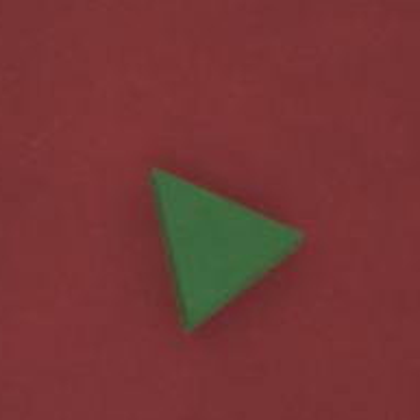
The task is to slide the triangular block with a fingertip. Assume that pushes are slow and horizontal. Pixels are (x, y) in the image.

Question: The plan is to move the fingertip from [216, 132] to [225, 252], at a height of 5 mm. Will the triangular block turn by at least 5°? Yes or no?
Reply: Yes
